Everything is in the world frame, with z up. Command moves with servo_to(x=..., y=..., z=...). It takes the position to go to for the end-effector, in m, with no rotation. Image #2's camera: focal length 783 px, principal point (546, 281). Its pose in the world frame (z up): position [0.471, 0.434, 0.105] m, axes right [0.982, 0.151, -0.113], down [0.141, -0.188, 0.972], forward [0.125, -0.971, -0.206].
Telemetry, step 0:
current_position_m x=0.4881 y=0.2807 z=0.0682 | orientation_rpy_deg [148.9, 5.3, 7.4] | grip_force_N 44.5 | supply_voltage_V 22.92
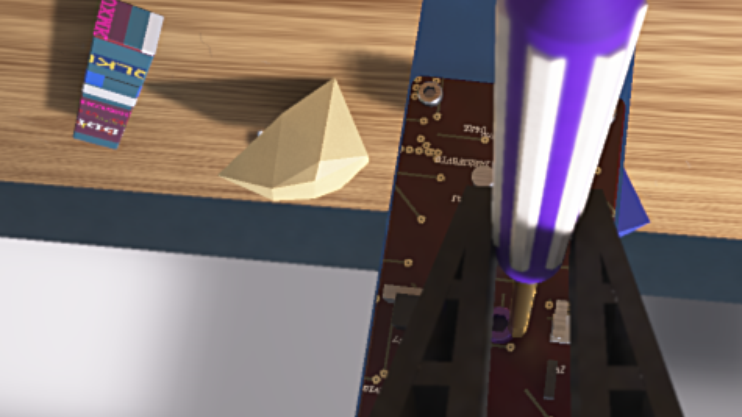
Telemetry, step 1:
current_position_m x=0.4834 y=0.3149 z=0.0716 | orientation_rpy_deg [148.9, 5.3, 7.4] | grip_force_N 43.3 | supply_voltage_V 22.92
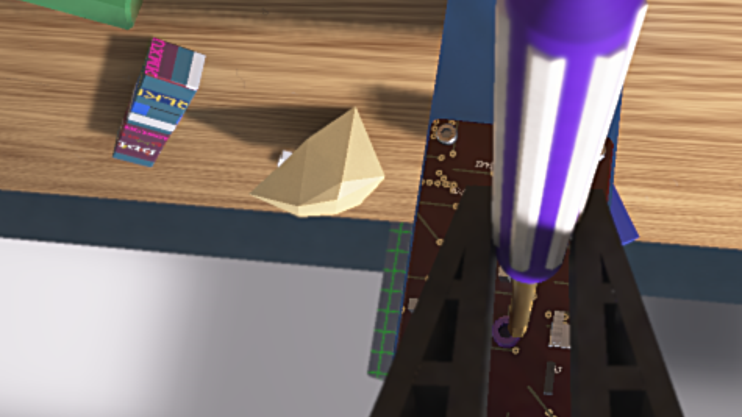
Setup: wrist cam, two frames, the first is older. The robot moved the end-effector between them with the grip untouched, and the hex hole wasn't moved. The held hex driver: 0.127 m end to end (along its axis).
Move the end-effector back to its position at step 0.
servo_to(x=0.4881, y=0.2807, z=0.0682)
